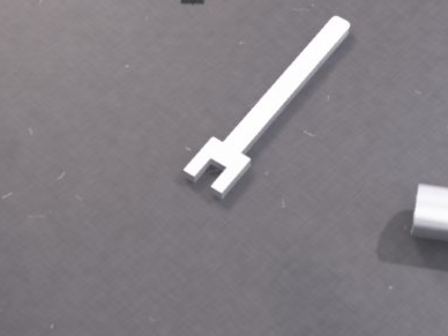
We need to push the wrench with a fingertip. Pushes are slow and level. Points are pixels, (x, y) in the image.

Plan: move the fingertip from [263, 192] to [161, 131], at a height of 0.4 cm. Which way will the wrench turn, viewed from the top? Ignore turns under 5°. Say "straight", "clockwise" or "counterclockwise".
clockwise
